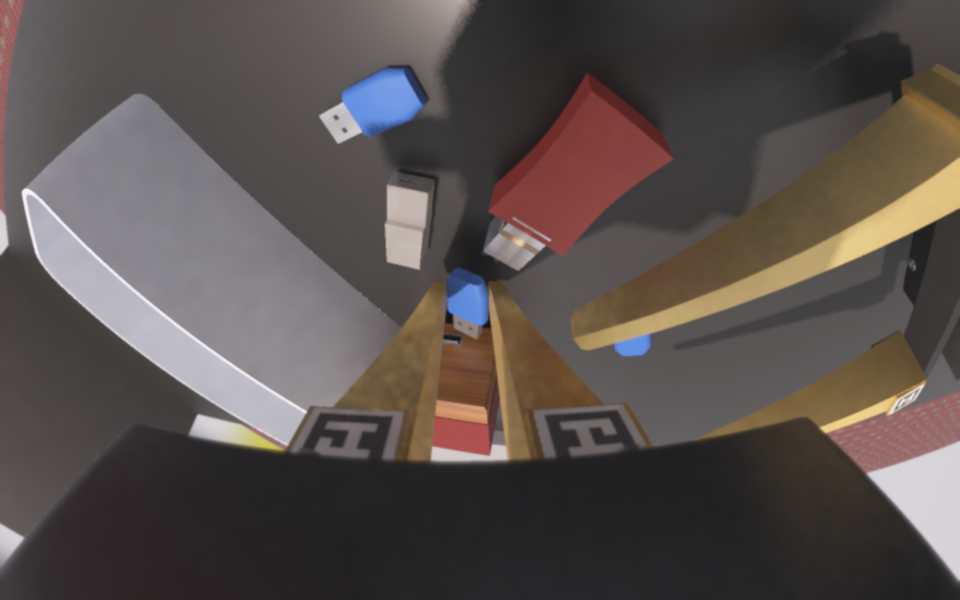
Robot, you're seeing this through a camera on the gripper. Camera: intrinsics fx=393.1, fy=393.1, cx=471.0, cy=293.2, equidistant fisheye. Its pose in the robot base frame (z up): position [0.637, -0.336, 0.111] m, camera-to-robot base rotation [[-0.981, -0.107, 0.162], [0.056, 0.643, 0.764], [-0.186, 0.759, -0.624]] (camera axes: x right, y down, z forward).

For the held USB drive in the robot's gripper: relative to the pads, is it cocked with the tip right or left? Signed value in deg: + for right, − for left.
0
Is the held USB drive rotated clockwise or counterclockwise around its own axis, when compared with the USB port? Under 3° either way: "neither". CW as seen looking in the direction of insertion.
clockwise
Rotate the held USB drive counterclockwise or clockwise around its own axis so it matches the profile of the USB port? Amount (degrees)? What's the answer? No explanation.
counterclockwise, 20°
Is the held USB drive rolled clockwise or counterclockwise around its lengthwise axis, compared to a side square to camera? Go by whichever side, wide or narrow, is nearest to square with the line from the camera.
clockwise
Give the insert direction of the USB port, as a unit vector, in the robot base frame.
[0.00, 1.00, 0.00]
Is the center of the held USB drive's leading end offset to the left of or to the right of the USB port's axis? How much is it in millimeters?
right, 9.5 mm
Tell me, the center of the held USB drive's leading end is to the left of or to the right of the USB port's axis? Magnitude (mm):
right, 9.5 mm
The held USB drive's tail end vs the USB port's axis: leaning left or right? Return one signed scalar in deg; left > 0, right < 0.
-3
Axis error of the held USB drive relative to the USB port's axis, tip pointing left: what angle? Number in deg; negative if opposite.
3
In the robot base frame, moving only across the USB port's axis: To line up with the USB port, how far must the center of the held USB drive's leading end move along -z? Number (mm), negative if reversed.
-2.4
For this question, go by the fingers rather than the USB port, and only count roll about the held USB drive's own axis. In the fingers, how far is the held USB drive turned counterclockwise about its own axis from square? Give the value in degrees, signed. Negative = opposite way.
-32
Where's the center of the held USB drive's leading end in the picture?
(467, 330)
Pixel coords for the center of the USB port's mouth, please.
(447, 338)
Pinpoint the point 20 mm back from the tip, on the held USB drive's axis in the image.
(467, 301)
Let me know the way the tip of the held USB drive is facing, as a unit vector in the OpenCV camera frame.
[0.00, 0.66, 0.75]
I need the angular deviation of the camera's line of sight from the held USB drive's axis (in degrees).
36°
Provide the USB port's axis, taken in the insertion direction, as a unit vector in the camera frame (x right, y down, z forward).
[0.06, 0.64, 0.76]
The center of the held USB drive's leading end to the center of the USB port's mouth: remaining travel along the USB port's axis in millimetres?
5.4 mm
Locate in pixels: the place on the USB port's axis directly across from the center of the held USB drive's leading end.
(446, 332)
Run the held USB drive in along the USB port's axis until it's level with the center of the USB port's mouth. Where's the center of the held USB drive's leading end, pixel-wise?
(468, 337)
